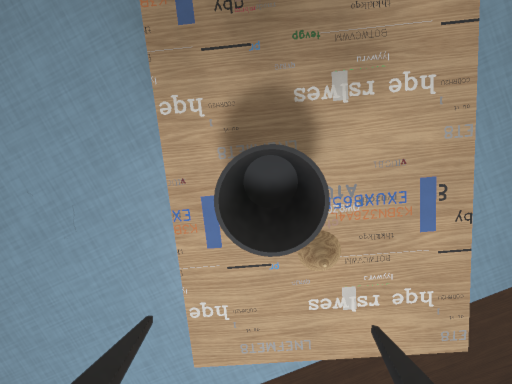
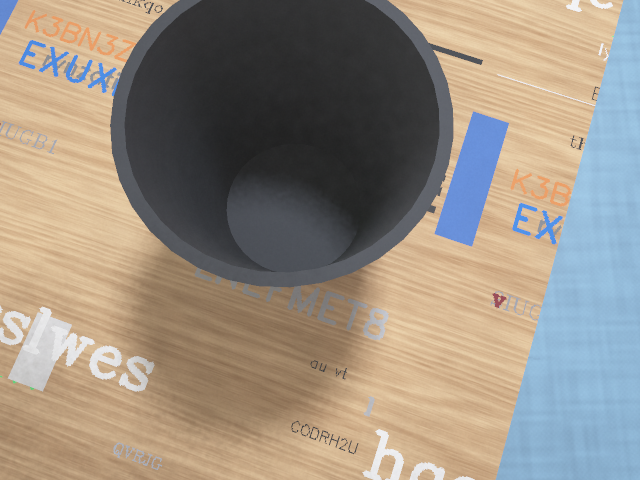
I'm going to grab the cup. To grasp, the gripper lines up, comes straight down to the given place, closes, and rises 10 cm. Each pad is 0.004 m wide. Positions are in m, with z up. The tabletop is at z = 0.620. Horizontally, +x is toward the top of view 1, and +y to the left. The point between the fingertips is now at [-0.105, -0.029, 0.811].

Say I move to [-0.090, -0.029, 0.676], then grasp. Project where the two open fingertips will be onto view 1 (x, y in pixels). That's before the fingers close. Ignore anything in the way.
[203, 211] and [324, 215]

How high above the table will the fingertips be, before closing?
0.056 m

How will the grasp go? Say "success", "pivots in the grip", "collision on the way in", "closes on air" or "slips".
success
